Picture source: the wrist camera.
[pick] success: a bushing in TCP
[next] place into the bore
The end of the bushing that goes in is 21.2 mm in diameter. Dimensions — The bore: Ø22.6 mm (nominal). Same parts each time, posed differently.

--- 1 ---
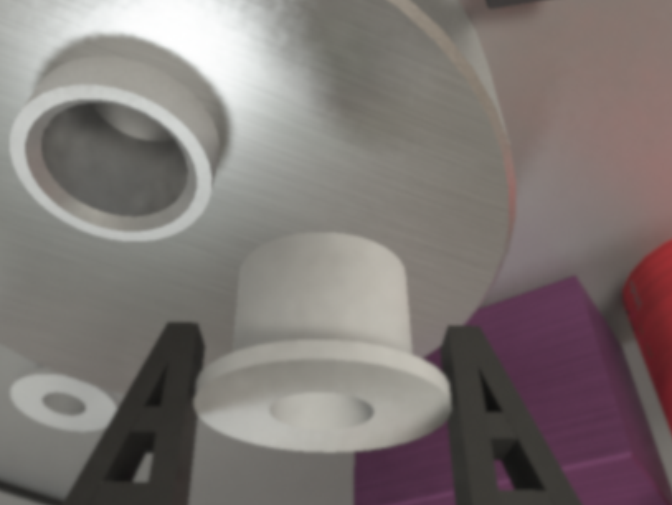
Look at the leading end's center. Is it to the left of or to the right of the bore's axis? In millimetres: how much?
31.8 mm right

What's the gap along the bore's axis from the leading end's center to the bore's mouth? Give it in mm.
19.1 mm

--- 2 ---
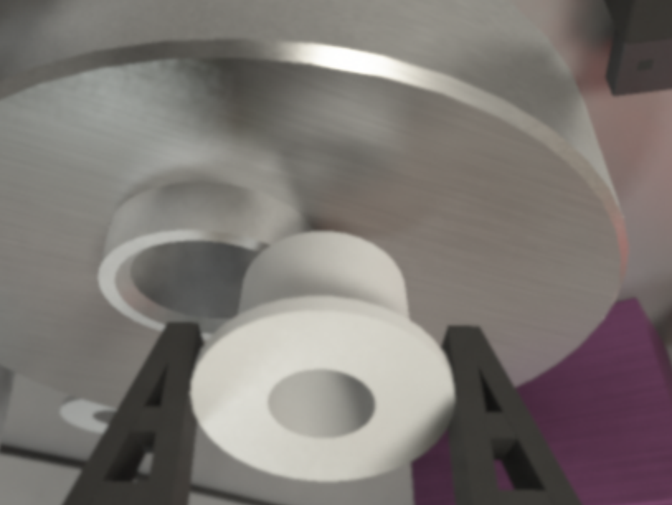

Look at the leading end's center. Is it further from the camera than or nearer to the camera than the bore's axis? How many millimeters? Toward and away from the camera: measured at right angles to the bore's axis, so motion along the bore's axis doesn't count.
6.8 mm nearer

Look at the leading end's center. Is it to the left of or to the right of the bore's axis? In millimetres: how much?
15.4 mm right

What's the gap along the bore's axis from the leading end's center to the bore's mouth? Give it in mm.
3.3 mm

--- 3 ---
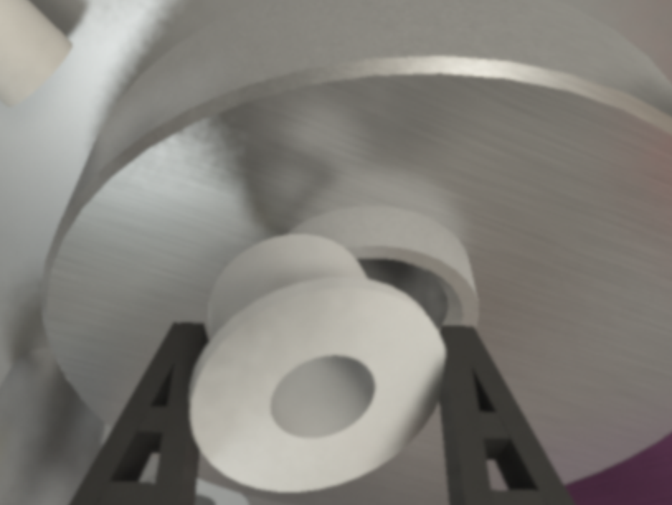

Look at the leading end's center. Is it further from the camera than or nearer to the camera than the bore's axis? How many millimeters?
8.3 mm nearer

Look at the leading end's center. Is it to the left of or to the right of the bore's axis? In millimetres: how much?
10.9 mm left

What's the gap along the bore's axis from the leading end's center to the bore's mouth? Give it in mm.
3.8 mm

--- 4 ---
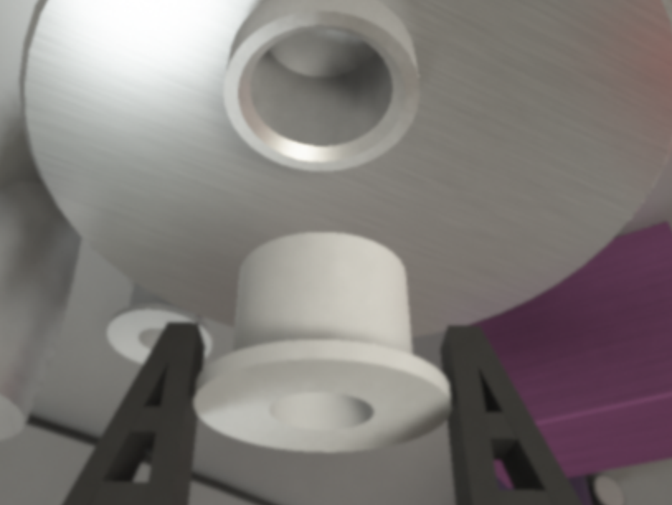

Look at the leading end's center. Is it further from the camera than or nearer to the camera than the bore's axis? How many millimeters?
4.9 mm further

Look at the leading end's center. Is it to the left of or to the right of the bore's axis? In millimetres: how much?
0.6 mm right

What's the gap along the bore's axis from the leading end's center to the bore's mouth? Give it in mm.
31.7 mm

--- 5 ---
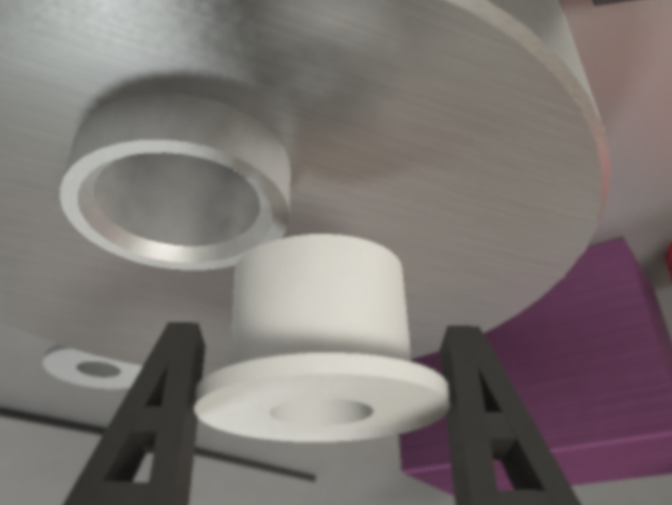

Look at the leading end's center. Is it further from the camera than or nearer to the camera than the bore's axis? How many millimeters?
2.0 mm nearer

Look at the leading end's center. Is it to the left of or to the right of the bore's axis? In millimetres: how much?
19.1 mm right

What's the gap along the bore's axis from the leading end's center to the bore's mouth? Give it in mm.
9.2 mm
